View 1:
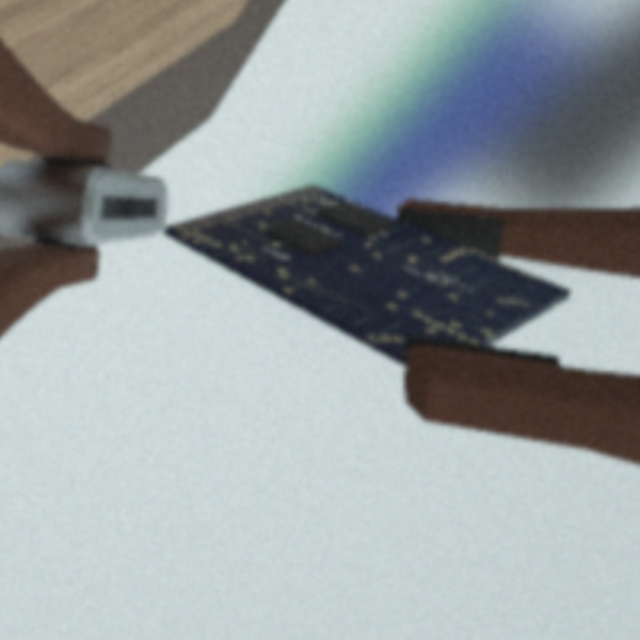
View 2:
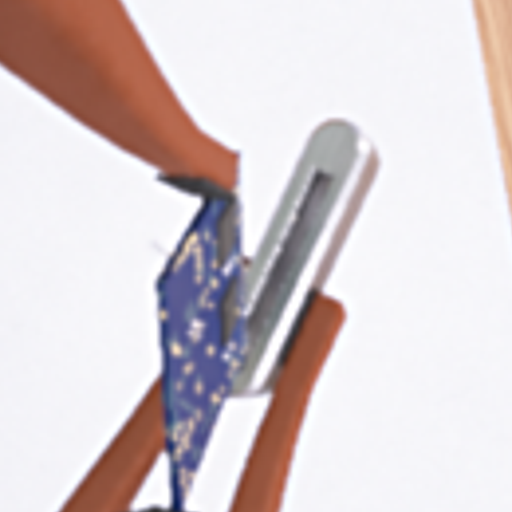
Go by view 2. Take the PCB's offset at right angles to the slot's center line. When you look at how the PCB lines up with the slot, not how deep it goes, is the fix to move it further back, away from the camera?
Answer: No
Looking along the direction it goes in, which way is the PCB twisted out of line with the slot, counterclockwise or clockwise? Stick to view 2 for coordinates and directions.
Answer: It's twisted 19° counterclockwise out of line.
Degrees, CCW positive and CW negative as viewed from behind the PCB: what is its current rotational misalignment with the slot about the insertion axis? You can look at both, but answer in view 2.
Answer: 19°
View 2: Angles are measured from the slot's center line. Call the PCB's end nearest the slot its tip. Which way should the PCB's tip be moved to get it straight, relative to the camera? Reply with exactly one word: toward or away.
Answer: toward
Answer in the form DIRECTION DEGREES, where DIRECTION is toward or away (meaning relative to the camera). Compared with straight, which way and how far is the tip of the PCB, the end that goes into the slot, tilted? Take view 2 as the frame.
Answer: away 15
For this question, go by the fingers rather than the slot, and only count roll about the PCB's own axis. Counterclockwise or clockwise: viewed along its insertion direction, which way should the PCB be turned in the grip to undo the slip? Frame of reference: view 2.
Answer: It should be turned clockwise in the grip.
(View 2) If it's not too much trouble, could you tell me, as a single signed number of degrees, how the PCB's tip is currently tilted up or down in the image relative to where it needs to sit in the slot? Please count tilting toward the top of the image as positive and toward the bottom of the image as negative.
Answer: +30°
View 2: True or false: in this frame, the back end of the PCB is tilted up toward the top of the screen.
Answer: False
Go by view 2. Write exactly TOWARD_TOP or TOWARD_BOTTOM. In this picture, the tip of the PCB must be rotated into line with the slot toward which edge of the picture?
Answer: TOWARD_BOTTOM
